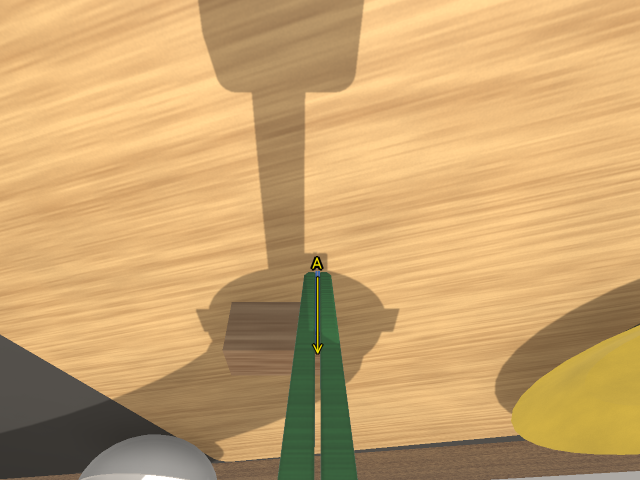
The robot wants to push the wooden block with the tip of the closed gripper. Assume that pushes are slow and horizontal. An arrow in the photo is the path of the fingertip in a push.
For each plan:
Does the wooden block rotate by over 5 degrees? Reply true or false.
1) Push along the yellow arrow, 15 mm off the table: true
